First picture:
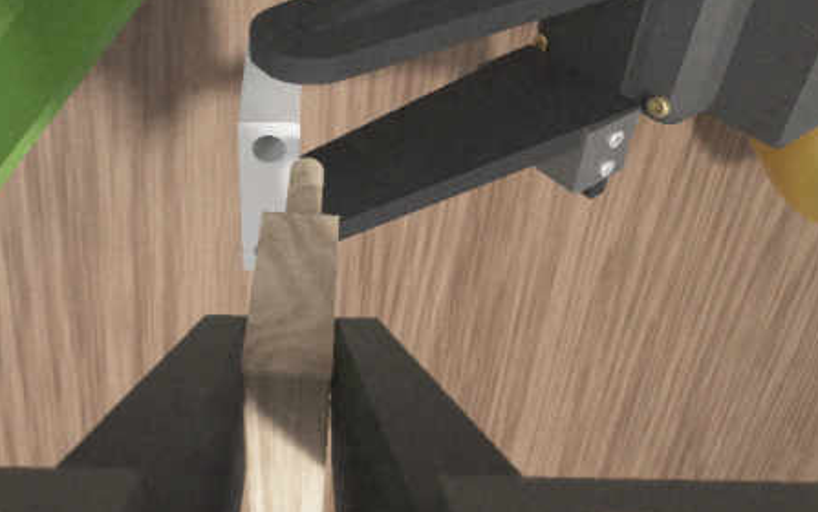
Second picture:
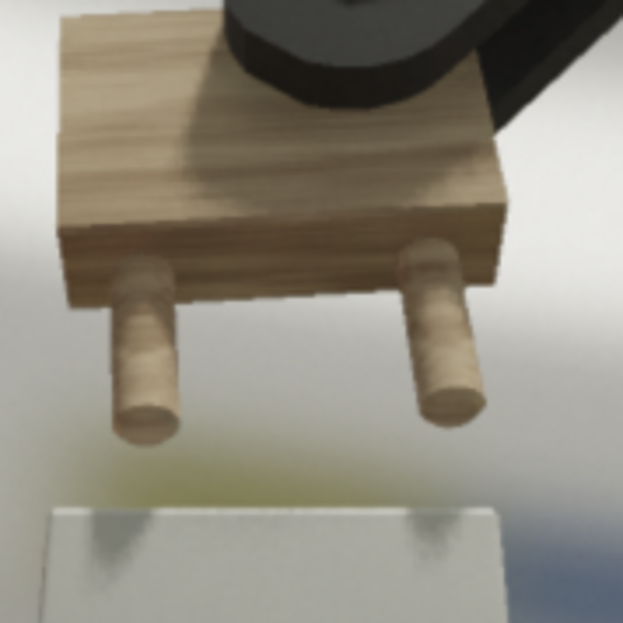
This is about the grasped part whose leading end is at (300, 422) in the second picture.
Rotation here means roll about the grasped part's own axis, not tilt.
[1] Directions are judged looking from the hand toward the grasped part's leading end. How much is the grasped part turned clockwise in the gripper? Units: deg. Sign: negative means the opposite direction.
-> 0

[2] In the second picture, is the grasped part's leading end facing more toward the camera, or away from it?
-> Toward
